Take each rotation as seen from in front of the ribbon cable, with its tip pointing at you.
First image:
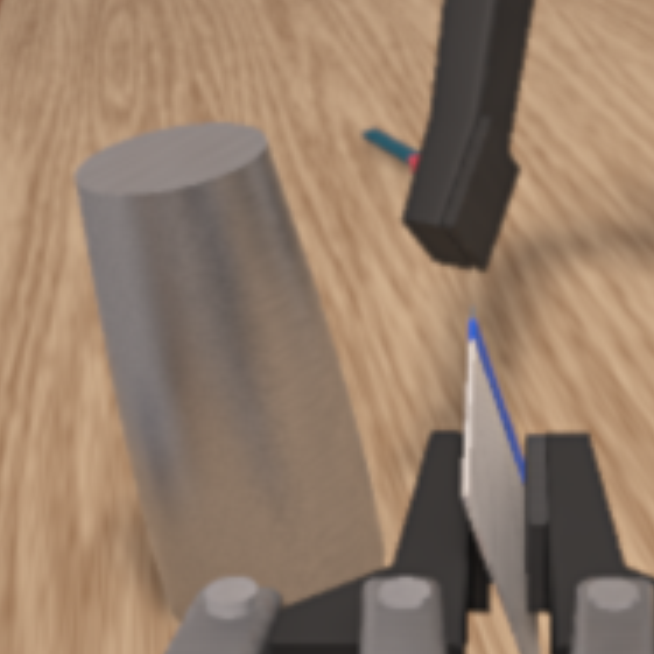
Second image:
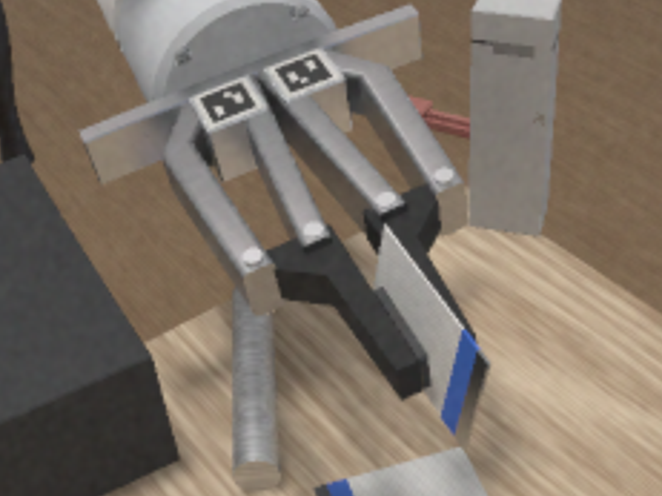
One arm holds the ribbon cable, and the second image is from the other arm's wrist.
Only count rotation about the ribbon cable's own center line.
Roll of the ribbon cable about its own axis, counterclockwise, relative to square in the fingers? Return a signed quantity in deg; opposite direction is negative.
-17
